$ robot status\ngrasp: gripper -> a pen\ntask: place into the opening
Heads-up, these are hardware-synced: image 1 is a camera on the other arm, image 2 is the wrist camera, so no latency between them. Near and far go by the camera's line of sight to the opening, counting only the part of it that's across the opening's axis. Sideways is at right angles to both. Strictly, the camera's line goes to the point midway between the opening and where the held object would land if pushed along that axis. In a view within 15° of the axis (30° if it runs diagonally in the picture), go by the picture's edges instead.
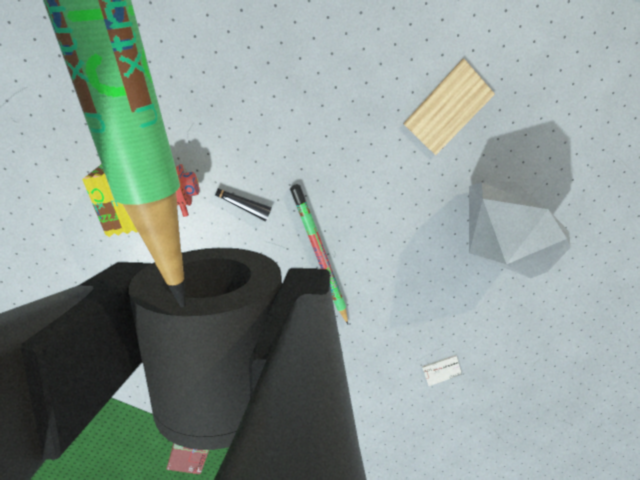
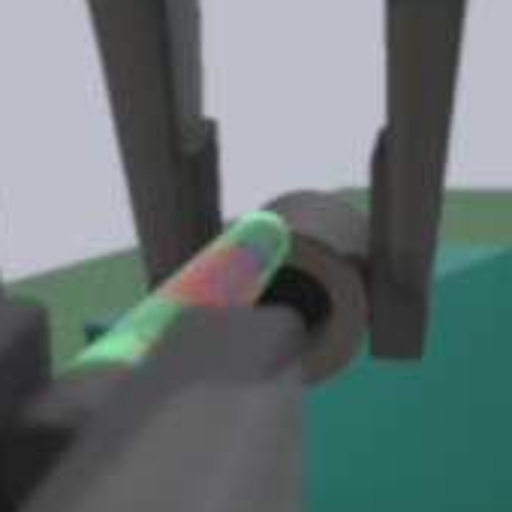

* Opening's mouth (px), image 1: (208, 276)
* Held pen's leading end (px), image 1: (183, 305)
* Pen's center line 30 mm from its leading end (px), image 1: (118, 95)
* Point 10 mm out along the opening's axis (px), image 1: (202, 225)
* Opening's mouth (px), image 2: (285, 311)
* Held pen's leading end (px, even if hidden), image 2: (274, 225)
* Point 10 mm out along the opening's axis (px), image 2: (274, 332)
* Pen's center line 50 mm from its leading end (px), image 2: (231, 273)
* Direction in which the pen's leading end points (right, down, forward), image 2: [-0.03, -0.12, 0.99]
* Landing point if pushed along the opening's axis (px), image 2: (277, 220)
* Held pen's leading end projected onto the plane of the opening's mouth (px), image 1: (185, 322)

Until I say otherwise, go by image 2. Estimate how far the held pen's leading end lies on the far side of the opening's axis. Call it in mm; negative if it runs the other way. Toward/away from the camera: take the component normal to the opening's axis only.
-12.6

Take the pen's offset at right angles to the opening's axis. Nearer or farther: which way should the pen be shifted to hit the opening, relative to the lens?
Farther

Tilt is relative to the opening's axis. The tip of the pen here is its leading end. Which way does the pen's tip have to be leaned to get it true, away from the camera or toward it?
Toward

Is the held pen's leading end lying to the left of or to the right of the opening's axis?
Left

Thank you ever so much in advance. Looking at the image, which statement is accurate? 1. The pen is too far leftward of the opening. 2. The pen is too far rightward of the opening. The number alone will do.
1
